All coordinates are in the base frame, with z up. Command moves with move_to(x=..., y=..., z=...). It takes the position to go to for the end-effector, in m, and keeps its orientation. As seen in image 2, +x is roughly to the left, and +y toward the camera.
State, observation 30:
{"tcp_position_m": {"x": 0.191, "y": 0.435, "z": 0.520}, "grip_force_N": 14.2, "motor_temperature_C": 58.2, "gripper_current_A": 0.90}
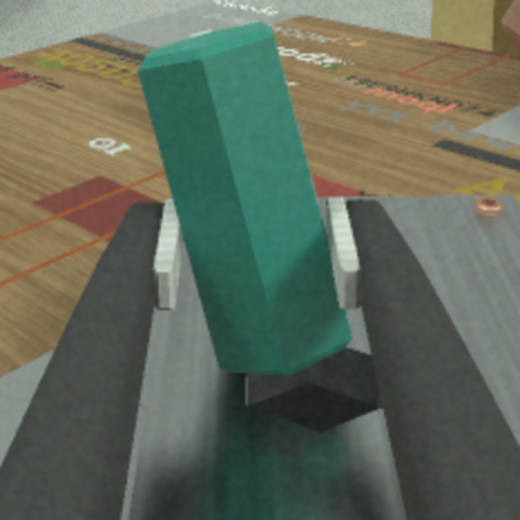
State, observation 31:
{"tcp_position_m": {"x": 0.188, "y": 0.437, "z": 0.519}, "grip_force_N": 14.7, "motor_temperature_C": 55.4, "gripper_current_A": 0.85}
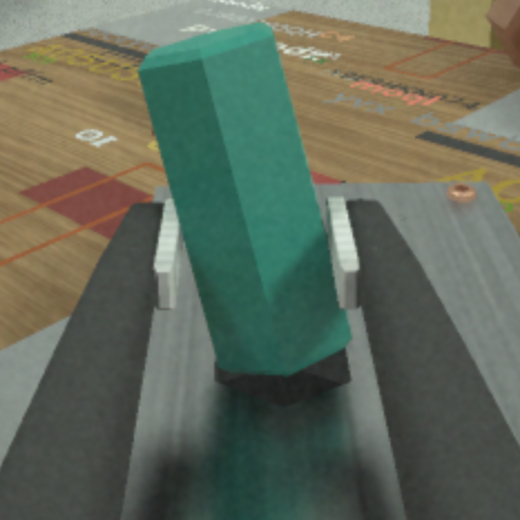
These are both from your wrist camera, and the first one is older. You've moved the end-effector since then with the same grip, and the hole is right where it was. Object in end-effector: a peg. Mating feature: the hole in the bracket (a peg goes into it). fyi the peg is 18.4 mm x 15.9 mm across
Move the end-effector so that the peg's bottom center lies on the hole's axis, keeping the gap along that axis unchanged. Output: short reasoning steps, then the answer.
Now at {"x": 0.188, "y": 0.437, "z": 0.519}
Move by {"x": 0.001, "y": -0.001, "z": 0.000}
x: 0.188 + 0.001 = 0.189
y: 0.437 - 0.001 = 0.436
z: 0.519 + 0.000 = 0.519
Final answer: move_to(x=0.189, y=0.436, z=0.519)

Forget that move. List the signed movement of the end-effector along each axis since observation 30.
{"x": -0.003, "y": 0.002, "z": -0.001}

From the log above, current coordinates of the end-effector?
{"x": 0.188, "y": 0.437, "z": 0.519}
